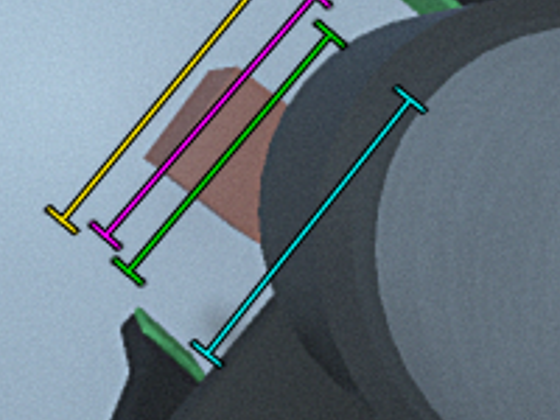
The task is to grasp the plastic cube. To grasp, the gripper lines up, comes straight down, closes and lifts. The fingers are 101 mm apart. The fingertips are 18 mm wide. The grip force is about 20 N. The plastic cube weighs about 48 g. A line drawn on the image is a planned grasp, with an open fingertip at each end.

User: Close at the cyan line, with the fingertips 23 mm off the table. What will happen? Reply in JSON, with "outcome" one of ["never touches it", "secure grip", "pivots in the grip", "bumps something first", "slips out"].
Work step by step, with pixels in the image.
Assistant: Open fingertips: (207, 354) and (410, 99)
Way in: clear.
Between the pads: nothing. They close 2 mm to the side of it.
Answer: {"outcome": "never touches it"}
